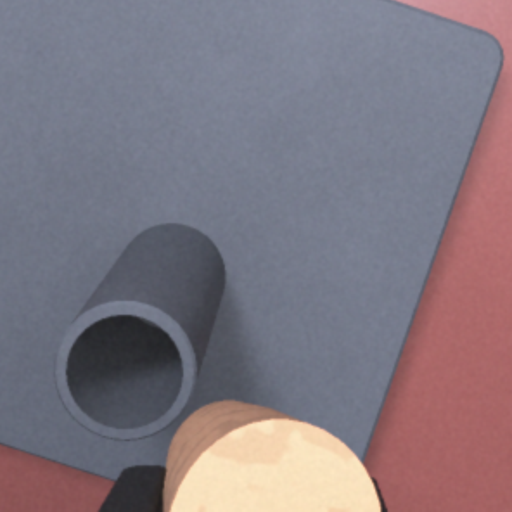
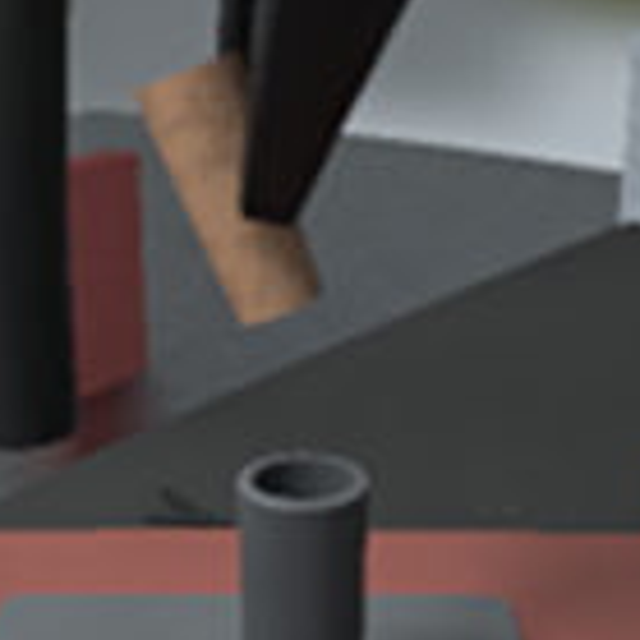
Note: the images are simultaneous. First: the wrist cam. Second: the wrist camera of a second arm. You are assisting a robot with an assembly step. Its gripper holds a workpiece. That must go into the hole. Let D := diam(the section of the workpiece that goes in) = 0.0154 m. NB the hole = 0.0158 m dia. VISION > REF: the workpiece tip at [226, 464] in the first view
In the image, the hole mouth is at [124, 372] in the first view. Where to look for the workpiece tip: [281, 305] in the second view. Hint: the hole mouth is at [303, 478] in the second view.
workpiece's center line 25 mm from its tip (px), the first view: [254, 503]
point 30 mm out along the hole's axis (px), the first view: [68, 486]
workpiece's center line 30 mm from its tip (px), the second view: [207, 123]
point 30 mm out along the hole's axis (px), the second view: [303, 281]
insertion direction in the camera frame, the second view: [-0.01, 0.86, 0.50]
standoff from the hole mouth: 2.20 cm
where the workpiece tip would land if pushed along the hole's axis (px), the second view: [282, 439]
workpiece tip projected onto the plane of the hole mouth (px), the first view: [241, 384]
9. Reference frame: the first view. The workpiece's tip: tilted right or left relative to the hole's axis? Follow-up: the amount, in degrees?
left, 4°
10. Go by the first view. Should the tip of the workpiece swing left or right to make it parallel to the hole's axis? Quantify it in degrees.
right, 4°
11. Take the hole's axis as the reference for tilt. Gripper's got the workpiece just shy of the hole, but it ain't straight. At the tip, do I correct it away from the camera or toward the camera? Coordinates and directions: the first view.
Toward
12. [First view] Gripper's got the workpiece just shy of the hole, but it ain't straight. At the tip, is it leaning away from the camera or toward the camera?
Away
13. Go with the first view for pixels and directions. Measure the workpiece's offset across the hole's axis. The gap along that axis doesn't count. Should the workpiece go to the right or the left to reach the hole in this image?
The left
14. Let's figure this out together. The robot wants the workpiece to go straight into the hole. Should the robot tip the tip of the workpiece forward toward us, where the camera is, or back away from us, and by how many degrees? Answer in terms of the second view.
Back away from us, 5 degrees.
